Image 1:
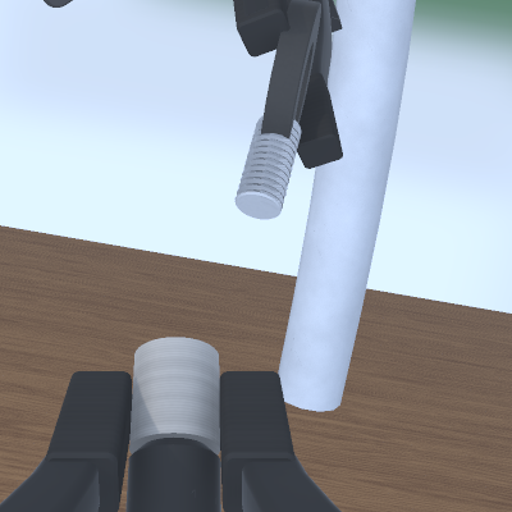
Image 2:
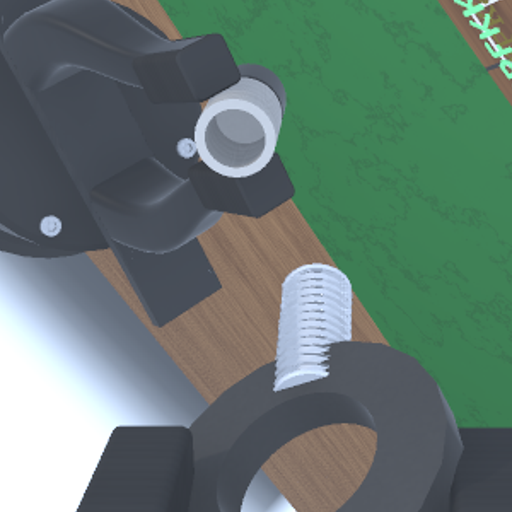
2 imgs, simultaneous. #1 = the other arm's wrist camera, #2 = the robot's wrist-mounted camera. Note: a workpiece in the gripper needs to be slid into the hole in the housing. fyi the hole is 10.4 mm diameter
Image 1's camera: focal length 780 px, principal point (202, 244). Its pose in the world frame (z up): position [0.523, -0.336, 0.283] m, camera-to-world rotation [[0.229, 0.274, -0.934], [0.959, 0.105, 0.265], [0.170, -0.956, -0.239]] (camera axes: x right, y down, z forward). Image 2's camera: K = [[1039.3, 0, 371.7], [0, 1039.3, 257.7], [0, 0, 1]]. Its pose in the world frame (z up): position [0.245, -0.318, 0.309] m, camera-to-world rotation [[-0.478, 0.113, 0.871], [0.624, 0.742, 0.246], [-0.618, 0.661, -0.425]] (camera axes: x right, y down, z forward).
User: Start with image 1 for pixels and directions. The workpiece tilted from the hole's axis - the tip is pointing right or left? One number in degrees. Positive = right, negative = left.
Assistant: -15
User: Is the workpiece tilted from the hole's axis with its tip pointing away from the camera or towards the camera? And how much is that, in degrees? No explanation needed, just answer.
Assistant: 6° away
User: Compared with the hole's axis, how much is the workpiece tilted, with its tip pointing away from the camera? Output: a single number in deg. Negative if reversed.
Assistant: +6
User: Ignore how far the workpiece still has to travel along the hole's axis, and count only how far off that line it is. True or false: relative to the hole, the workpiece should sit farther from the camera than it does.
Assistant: False
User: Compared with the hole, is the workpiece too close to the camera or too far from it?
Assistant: Too far
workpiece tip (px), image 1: (257, 207)
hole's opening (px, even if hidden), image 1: (176, 357)
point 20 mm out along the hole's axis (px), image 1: (178, 256)
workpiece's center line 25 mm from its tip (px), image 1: (283, 112)
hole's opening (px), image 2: (235, 138)
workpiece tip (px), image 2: (317, 289)
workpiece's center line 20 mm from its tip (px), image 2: (311, 393)
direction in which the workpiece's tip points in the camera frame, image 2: [0.00, -0.63, 0.78]
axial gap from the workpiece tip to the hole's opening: 39.1 mm
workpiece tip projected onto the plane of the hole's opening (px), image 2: (325, 195)
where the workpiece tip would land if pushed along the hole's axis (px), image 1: (267, 384)
